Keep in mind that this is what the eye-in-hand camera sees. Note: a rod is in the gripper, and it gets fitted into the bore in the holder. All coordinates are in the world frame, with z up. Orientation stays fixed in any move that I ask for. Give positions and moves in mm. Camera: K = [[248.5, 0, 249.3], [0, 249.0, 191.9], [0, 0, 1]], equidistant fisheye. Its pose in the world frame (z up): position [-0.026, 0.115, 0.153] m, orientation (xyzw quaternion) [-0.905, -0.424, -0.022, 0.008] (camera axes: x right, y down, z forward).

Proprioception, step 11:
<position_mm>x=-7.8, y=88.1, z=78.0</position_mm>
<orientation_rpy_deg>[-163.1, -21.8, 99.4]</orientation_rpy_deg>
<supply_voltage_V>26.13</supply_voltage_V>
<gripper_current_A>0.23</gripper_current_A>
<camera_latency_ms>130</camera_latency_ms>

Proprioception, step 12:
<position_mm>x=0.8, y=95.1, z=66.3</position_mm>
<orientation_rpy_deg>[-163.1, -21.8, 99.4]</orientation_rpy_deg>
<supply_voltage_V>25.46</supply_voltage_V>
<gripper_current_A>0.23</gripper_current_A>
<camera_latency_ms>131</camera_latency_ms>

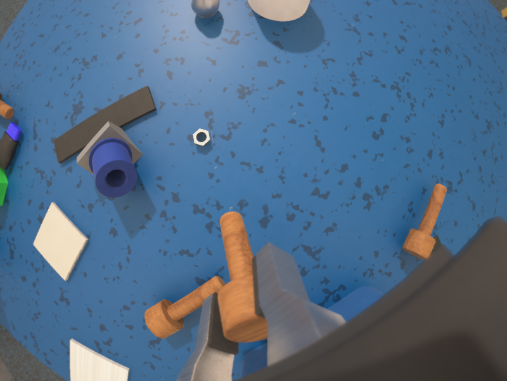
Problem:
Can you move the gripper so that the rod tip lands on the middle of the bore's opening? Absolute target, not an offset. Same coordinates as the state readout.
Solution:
x=-54.7, y=58.7, z=56.0
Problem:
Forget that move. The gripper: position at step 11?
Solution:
x=-7.8, y=88.1, z=78.0
